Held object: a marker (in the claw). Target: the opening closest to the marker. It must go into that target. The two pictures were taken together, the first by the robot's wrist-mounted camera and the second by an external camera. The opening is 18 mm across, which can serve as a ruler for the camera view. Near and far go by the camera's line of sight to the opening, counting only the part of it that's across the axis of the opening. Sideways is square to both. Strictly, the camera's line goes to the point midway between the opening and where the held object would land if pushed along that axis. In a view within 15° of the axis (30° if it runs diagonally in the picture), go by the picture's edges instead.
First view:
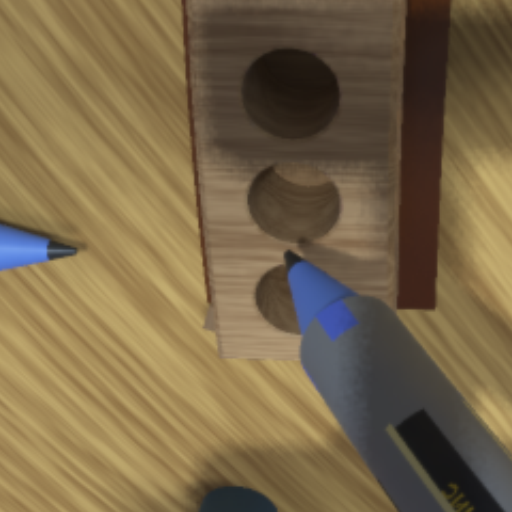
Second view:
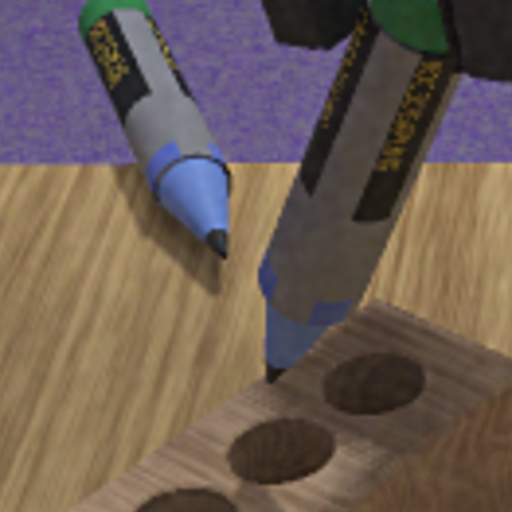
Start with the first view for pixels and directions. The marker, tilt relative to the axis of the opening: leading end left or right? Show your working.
Leading end at (287, 254)
50 mm back along its center line: (412, 427)
If it were straight, that would be at (247, 458)
The difference has a component of 156.6 px right
At about 7.11 px/mm, that's 156.6 / 7.11 = 22.0 mm
Its back end leans asin(22.0 / 50) = 26° that way, so its leading end points left
Answer: left
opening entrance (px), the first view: (293, 205)
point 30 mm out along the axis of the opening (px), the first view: (271, 301)
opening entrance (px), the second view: (280, 448)
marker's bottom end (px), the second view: (270, 379)
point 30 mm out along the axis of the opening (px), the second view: (255, 307)
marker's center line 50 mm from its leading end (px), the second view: (346, 200)
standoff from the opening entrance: 15.6 mm
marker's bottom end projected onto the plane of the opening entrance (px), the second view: (282, 452)
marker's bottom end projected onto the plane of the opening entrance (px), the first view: (298, 207)

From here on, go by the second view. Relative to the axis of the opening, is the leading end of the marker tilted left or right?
left

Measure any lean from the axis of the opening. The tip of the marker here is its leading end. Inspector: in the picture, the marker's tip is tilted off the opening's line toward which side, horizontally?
Left
